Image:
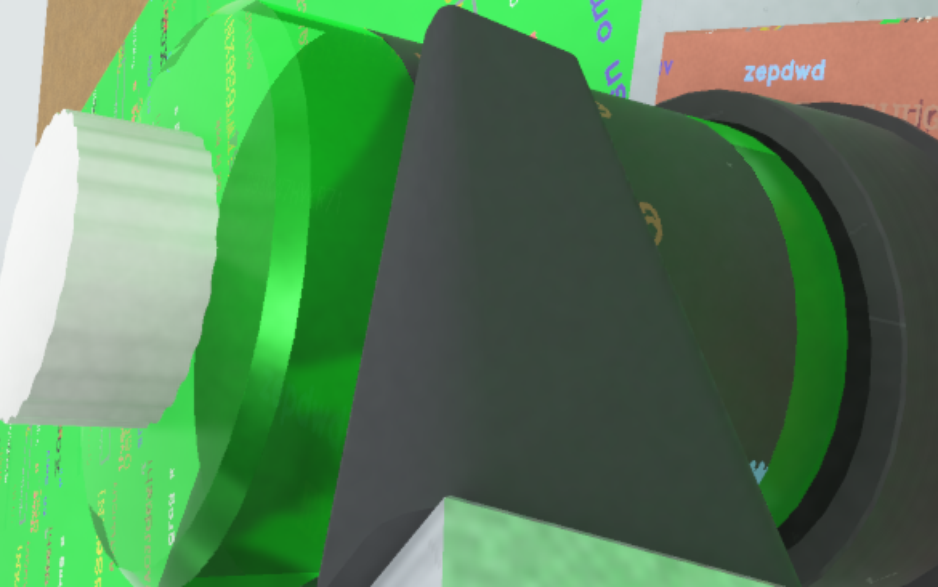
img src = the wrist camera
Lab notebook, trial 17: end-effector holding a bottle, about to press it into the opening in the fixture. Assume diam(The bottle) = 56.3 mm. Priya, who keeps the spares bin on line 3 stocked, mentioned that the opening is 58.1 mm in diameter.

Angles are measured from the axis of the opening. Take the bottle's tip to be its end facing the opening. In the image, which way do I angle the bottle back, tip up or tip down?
Tip up
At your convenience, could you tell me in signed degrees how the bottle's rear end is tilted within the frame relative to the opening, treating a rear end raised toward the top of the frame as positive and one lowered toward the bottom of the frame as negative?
+2.0°
